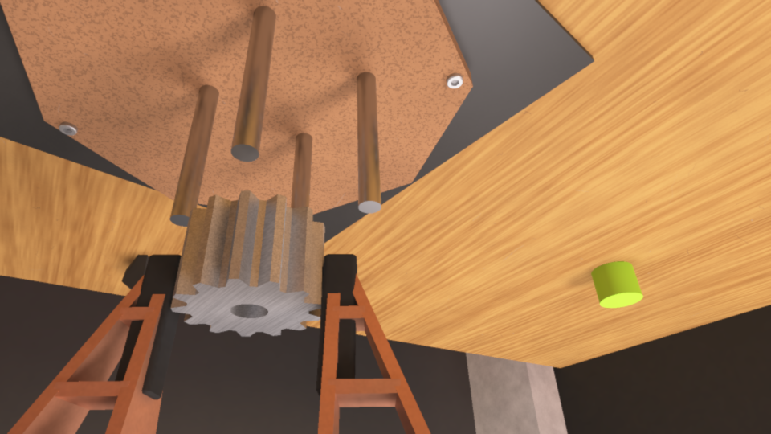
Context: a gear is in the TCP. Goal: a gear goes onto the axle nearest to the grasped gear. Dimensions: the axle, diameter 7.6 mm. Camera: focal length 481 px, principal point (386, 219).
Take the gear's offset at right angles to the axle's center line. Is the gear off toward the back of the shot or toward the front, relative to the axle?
Toward the back
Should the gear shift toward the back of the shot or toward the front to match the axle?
Toward the front
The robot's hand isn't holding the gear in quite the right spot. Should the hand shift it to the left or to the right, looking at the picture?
It should shift it to the left.
